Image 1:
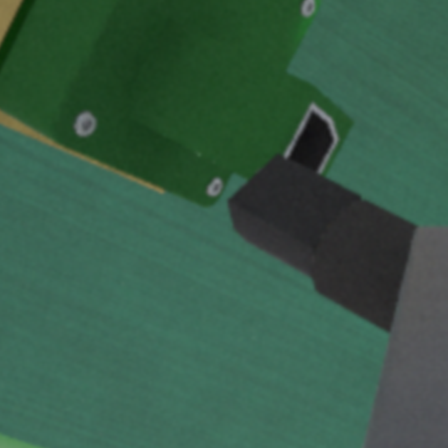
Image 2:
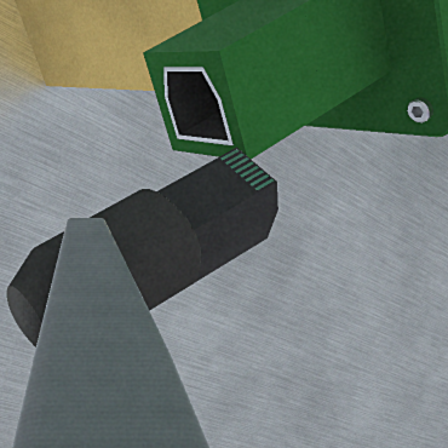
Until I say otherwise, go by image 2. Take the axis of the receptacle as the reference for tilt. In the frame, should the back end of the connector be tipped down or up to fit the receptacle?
down

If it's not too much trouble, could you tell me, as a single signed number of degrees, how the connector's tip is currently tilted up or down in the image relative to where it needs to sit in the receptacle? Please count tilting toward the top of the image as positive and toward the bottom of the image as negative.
-2°

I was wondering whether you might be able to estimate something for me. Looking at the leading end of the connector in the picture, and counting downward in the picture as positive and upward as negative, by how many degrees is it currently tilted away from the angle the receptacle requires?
+2°

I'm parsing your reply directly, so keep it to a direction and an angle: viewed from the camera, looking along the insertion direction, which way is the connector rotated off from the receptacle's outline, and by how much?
clockwise 34°

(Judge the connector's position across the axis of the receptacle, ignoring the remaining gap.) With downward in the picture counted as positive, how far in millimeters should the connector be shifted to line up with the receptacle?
-16.4 mm

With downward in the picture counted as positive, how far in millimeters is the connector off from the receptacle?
+16.4 mm

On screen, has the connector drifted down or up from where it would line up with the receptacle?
Down

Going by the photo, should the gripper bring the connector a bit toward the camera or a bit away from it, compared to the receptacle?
A bit away from the camera, 5.5 mm.

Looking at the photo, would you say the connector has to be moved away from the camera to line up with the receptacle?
Yes
